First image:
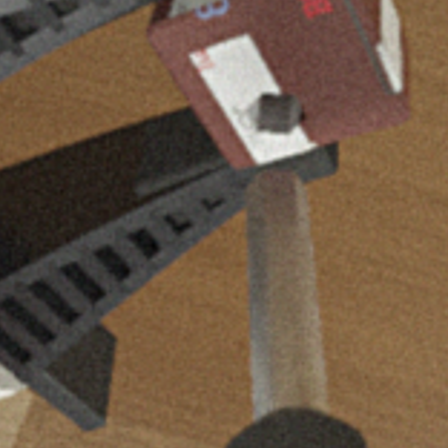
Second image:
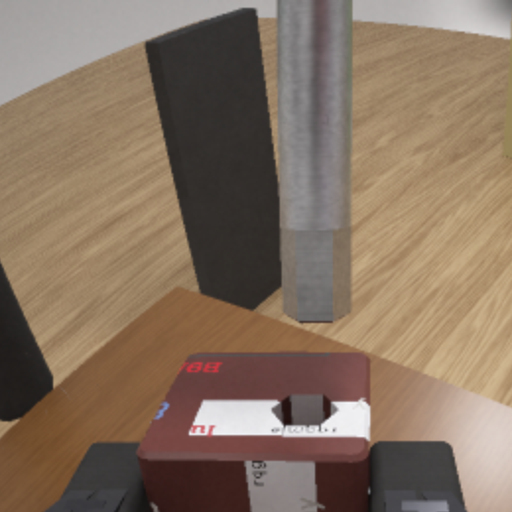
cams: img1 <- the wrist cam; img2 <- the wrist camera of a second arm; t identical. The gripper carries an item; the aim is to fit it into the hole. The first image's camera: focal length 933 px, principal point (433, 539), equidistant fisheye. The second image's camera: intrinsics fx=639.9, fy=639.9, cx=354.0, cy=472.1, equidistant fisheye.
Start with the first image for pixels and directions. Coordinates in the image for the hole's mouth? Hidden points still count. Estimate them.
(275, 114)
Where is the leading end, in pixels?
(275, 187)
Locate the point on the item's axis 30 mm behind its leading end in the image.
(289, 389)
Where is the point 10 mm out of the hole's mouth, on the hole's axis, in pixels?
(269, 167)
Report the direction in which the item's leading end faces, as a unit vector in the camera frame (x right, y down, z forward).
[-0.15, -0.89, 0.42]
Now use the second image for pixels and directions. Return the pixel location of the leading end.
(317, 315)
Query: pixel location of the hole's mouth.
(304, 409)
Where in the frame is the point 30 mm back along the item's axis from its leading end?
(314, 35)
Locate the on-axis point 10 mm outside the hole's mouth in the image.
(300, 332)
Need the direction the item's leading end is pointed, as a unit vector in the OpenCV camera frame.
[0.00, 0.86, 0.51]
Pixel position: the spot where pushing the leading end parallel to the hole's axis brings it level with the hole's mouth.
(320, 409)
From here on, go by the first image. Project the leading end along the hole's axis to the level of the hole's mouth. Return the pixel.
(281, 123)
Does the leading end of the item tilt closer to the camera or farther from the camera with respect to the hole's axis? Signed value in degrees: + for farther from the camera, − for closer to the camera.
2.8
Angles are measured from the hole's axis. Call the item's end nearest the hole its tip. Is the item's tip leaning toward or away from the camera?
It's leaning away from the camera.
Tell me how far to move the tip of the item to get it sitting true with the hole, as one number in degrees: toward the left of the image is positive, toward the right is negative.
-5.5°
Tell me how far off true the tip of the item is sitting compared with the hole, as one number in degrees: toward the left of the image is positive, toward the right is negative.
5.5°
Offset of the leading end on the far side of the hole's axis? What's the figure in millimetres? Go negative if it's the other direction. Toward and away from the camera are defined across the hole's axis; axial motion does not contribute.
1.6
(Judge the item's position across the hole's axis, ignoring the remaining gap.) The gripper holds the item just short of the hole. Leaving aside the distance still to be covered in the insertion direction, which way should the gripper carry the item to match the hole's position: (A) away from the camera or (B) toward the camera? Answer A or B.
B
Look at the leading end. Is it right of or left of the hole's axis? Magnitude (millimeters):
Right, 0.9 mm
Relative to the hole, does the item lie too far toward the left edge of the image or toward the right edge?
It lies too far toward the right edge.
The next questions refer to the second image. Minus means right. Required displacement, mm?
1.8 mm
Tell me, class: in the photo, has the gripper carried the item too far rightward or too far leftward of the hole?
It has carried it too far rightward.
